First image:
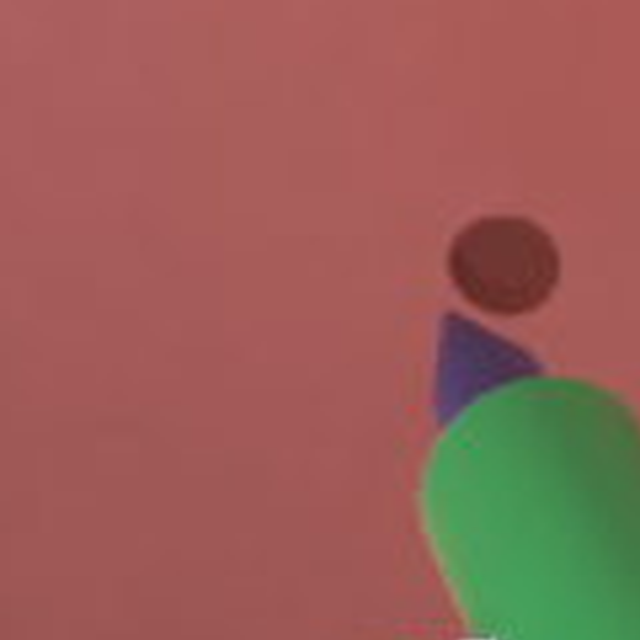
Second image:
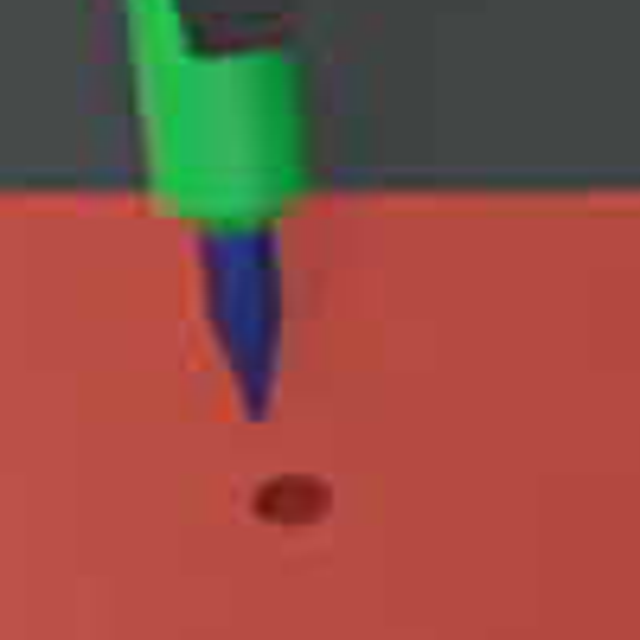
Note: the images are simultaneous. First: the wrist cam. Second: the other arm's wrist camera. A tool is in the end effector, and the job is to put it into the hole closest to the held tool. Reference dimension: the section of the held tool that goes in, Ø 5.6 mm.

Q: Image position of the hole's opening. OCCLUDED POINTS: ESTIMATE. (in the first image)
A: [504, 265]
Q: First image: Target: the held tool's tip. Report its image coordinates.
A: [449, 317]
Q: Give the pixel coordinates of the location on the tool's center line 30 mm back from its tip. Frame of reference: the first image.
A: [613, 633]
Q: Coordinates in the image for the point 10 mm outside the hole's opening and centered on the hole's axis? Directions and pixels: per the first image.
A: [480, 360]
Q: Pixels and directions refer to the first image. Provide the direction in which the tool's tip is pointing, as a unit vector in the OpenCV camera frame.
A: [-0.29, -0.25, 0.92]
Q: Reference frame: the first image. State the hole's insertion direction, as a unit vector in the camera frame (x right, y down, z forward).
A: [0.07, -0.30, 0.95]
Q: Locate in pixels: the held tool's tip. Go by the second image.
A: [258, 424]
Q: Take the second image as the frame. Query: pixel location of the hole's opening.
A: [293, 500]
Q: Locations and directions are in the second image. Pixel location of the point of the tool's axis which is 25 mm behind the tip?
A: [217, 88]
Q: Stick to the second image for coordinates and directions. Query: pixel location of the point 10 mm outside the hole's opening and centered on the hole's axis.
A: [282, 397]
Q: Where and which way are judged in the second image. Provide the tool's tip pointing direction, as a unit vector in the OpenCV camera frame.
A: [0.06, 0.89, 0.45]
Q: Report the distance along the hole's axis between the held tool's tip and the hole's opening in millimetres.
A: 8.9 mm
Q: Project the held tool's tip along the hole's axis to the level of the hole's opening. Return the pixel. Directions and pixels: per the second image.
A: [269, 516]
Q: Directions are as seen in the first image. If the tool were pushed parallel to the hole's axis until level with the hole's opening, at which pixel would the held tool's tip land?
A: [472, 235]
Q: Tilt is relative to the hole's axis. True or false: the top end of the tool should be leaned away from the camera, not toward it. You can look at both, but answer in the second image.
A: False
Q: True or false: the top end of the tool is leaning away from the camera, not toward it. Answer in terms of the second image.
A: True
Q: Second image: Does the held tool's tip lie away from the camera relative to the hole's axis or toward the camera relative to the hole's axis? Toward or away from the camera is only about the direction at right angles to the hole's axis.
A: Toward
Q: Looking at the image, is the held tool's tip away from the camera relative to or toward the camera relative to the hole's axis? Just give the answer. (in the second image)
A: Toward
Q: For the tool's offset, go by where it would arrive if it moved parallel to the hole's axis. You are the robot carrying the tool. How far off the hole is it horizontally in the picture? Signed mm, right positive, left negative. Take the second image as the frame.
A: -1.9 mm
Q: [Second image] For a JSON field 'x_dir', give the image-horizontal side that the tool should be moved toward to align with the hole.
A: right
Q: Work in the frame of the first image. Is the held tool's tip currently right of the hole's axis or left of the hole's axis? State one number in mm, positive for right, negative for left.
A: -2.1
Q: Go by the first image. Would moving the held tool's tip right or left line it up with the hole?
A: Right
